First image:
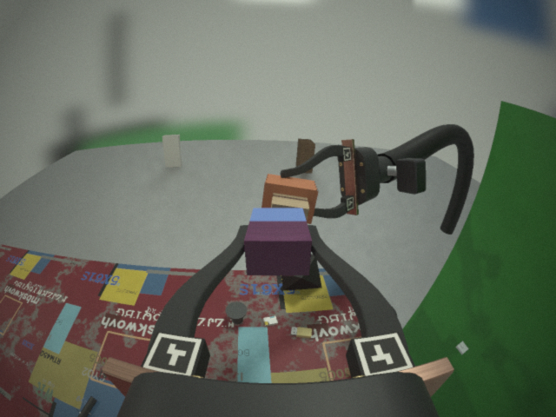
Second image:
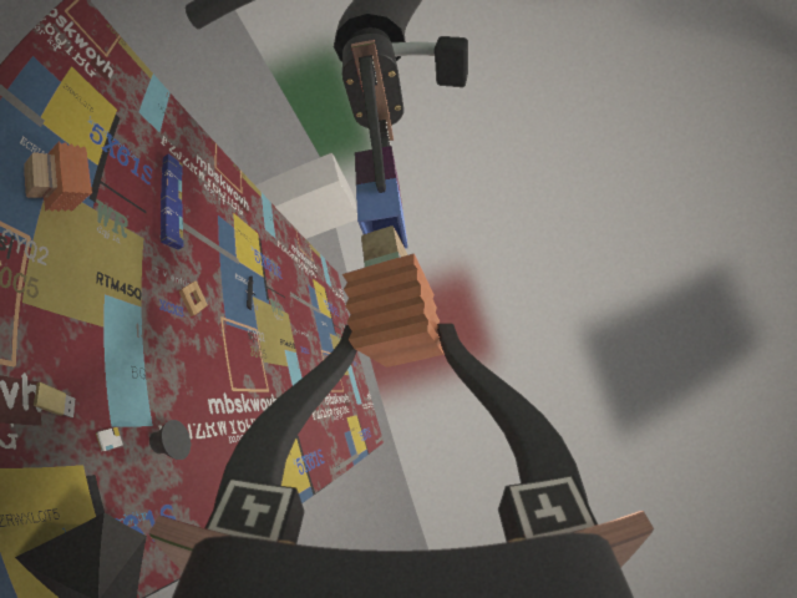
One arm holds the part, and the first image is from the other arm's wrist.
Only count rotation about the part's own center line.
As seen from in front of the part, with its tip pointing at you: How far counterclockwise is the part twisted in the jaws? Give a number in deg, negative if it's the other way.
-15
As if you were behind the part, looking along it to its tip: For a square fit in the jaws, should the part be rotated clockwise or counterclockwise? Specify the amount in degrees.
Clockwise, 15°
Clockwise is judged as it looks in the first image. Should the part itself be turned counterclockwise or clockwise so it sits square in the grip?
Counterclockwise
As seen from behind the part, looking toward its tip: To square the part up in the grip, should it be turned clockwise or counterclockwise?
Clockwise
